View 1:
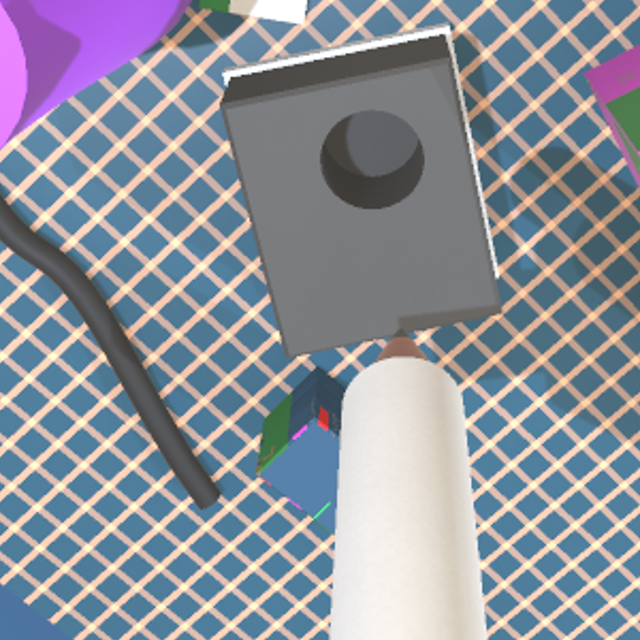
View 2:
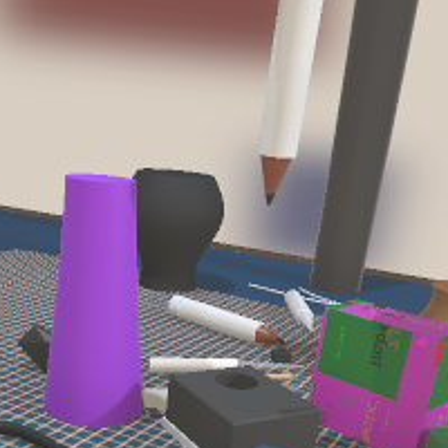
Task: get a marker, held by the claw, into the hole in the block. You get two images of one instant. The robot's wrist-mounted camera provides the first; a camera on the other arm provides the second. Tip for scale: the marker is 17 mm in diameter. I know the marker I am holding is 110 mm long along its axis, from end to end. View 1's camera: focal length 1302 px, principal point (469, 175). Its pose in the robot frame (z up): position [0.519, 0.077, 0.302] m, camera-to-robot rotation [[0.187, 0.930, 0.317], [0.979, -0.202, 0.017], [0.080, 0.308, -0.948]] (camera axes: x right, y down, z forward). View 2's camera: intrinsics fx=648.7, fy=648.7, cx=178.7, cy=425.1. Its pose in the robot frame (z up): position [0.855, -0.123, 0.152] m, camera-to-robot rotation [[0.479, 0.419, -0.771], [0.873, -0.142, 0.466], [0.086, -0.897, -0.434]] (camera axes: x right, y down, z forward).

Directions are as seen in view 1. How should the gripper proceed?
Swing the marker's rear end 4.8 degrees toward the camera, pivoting on its leading end. Move the marker 3.6 mm left. Then guide it straight in.
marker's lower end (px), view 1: (401, 333)
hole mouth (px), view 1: (372, 160)
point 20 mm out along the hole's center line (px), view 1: (373, 189)
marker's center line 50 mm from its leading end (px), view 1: (406, 542)
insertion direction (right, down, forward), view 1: [-0.08, -0.31, 0.95]
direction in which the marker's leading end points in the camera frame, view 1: [-0.06, -0.39, 0.92]
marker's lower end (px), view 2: (268, 204)
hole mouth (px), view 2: (236, 380)
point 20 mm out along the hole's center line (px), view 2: (241, 343)
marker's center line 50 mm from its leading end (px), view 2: (288, 81)
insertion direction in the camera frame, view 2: [-0.09, 0.90, 0.43]
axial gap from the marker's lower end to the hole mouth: 87.0 mm
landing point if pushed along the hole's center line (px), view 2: (244, 381)
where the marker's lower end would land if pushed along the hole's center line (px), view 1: (389, 165)
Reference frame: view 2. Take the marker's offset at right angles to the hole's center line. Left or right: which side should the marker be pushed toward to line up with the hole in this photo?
left
